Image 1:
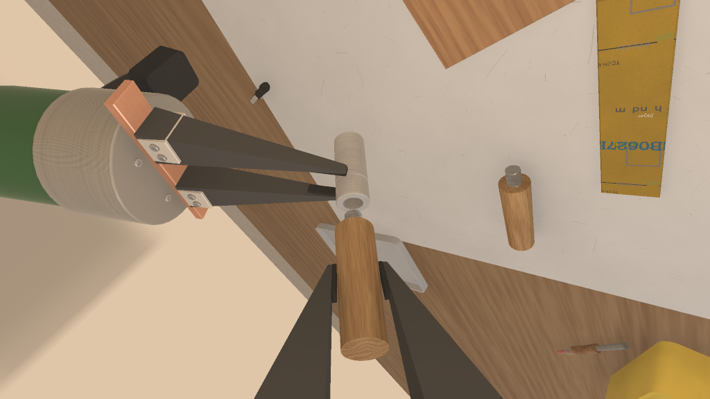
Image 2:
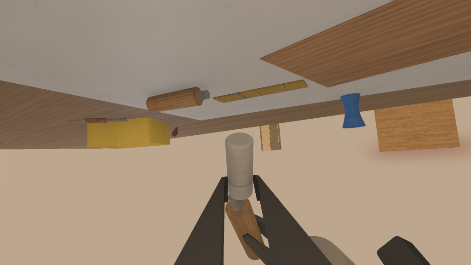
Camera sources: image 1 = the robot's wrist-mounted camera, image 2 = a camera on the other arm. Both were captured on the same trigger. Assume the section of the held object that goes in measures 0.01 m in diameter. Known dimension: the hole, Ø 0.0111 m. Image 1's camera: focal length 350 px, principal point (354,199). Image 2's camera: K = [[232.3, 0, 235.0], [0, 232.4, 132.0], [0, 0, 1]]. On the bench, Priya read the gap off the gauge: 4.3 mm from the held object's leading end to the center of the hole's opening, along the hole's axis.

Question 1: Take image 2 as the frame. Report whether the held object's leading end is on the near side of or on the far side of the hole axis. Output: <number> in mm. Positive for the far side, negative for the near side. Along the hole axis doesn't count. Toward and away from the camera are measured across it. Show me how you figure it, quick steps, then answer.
Image 2: leading end at (233,196), hole at (240,191)
Image 1: leading end at (353,215), hole at (353,203)
Let g be the gap along the axis, d the offset away from image 2's camera, and s the offset to the right in image 2
s ≈ -5.5 mm
In image 2 it looks 3.6 mm out along the axis: 0.7 g - 0.71 d - 0.02 s = 3.6
In image 1 it looks -0.5 mm across the axis (right is positive): 1.0 d - 0.04 s = -0.5
Solving: g = 4.3 mm, d = -0.7 mm
So: -0.7

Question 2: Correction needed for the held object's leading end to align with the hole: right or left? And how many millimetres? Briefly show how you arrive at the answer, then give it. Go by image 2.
Leading end at (233,196), hole at (240,191)
Gap along the axis ≈ 4.3 mm
Pushed straight in, it lands at (233,192)
Its miss has a component of 7.3 px left
Scale that way ≈ 1.31 px/mm
Offset = 7.3 / 1.31 = 5.6 mm
So: right, 5.6 mm

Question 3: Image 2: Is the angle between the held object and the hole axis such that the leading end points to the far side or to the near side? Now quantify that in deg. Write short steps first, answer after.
Leading end at (233,196)
50 mm back along its center line: (249,233)
If it were straight, that would be at (235,236)
The difference has a component of 1.3 px to the far side
At about 1.02 px/mm, that's 1.3 / 1.02 = 1.3 mm
Its back end leans asin(1.3 / 50) = 1° that way, so its leading end points to the near side
So: near side, 1 degree

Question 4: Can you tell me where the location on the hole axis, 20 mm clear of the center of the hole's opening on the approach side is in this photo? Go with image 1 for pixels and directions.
(355,235)

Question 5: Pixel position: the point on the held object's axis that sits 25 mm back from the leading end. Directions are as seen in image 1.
(356,249)

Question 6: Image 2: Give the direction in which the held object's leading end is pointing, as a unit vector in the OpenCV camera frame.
[-0.27, -0.81, -0.52]

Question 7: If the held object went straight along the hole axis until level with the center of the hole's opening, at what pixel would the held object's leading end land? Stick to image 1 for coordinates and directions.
(352,209)

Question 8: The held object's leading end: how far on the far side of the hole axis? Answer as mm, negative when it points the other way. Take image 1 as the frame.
+5.6

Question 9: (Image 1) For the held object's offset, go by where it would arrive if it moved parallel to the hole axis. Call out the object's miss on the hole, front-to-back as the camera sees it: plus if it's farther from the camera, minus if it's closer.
+5.6 mm

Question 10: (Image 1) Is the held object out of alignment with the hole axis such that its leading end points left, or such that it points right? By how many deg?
left, 1 degree
